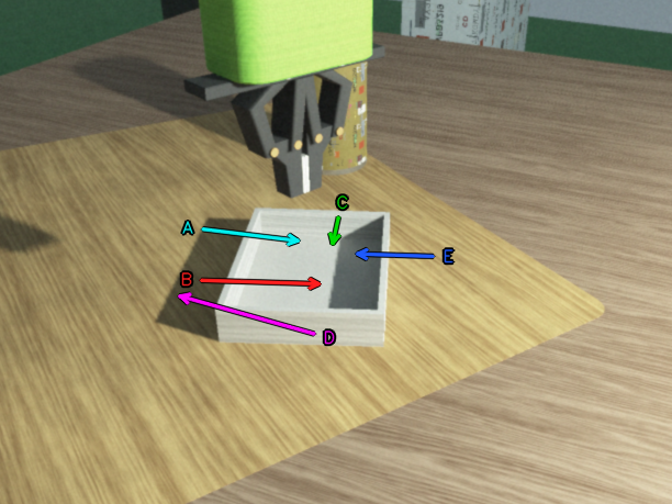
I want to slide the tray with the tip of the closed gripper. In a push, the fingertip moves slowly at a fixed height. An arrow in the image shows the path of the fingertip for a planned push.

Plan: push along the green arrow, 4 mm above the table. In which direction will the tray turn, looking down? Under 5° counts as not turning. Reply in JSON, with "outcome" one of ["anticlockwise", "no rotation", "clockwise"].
{"outcome": "no rotation"}
